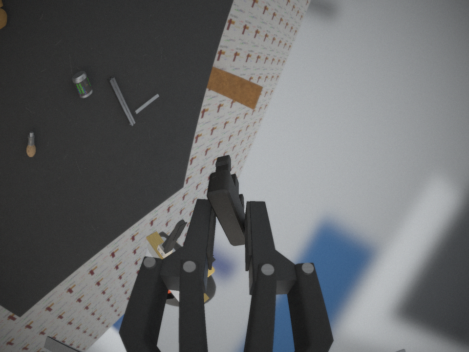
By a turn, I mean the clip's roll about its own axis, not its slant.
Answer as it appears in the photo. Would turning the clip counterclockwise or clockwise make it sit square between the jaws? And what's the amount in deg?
18 degrees clockwise
